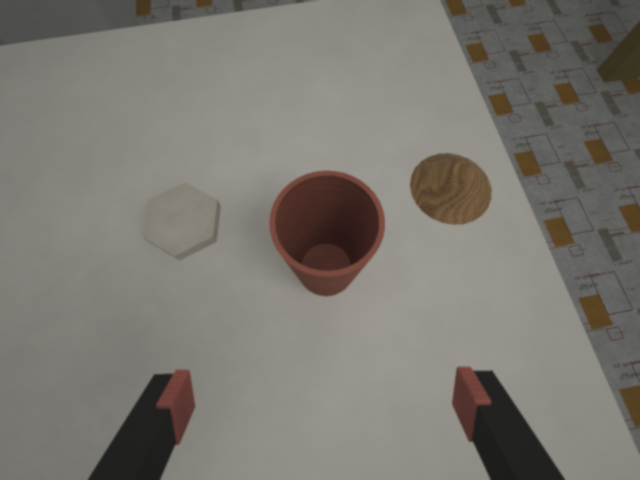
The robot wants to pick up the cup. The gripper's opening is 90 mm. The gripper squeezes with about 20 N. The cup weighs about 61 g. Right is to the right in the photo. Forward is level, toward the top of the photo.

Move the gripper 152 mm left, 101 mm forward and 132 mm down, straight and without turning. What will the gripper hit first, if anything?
Nothing

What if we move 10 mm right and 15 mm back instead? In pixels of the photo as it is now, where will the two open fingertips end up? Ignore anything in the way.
[217, 436] and [489, 434]

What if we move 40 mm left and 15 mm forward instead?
[86, 343] and [335, 340]

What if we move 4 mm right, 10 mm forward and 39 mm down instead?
[232, 362] and [429, 359]

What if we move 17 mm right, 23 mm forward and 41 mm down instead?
[264, 333] and [454, 331]
